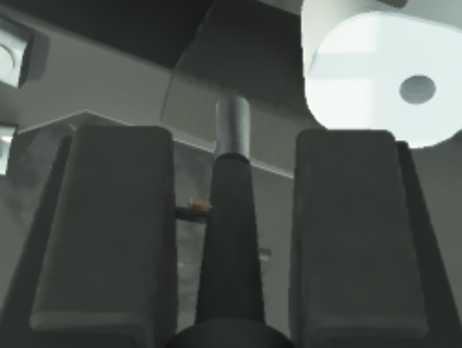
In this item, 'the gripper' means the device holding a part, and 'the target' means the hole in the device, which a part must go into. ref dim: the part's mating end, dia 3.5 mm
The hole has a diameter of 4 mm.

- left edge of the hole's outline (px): (399, 91)
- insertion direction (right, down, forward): [0.01, -0.57, 0.82]
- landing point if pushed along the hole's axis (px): (234, 71)
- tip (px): (232, 107)
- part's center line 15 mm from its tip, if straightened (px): (229, 206)
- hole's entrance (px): (417, 89)
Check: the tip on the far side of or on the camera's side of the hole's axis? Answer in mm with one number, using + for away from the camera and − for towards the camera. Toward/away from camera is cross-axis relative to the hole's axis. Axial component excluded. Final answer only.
-5
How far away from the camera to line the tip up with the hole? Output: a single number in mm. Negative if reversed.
5
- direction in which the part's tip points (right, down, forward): [0.00, -0.62, 0.79]
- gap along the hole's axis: 7 mm
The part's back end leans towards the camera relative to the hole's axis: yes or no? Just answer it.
no
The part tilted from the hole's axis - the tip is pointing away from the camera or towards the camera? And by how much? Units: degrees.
3 degrees towards
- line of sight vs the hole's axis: 37 degrees
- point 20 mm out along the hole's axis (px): (443, 215)
